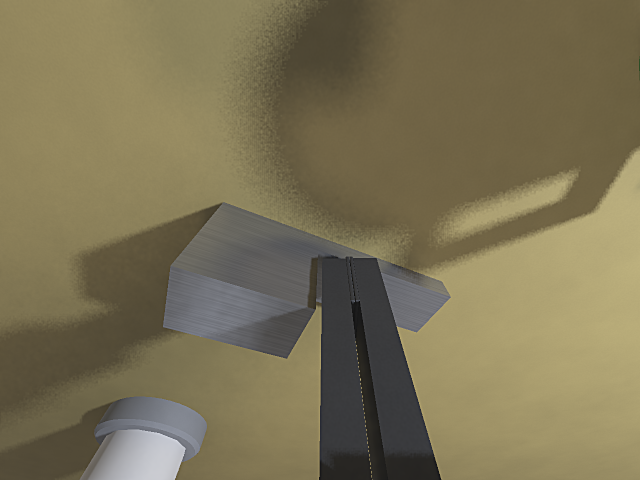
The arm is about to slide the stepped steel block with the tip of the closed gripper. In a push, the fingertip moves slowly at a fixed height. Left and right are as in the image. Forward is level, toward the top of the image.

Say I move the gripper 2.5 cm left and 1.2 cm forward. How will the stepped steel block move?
It slides, and turns counterclockwise by about 20° (seen from above).

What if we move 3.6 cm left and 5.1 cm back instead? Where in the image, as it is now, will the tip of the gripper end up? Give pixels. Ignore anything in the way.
(279, 345)

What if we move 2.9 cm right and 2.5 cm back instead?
(402, 314)

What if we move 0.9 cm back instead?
(346, 291)

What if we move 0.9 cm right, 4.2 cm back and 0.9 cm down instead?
(358, 323)
